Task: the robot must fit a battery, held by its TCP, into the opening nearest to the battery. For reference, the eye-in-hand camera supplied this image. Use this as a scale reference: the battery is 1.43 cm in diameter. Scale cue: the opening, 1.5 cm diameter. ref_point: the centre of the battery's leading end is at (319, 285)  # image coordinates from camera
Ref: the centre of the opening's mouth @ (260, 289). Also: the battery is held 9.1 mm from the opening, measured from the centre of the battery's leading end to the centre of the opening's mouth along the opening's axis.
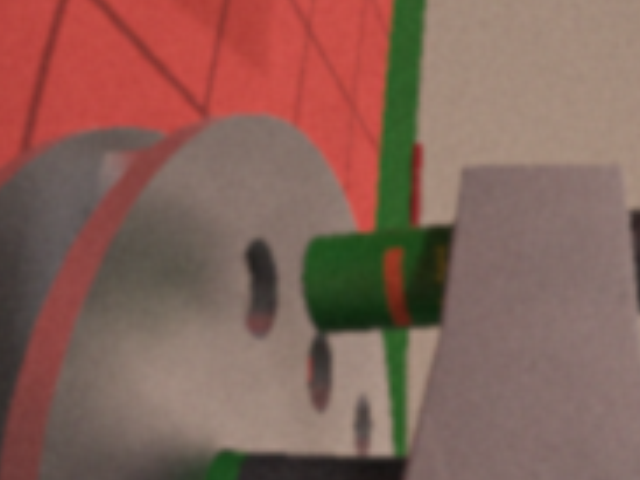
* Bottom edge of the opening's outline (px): (261, 340)
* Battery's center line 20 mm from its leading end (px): (453, 275)
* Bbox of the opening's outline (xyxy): [239, 238, 278, 340]
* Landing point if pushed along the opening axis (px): (261, 285)
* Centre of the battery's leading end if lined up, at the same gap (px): (317, 288)
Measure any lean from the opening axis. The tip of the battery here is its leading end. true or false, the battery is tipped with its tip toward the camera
false
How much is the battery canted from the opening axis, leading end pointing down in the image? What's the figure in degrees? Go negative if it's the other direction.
3
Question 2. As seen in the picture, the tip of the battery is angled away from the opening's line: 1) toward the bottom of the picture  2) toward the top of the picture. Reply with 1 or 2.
1
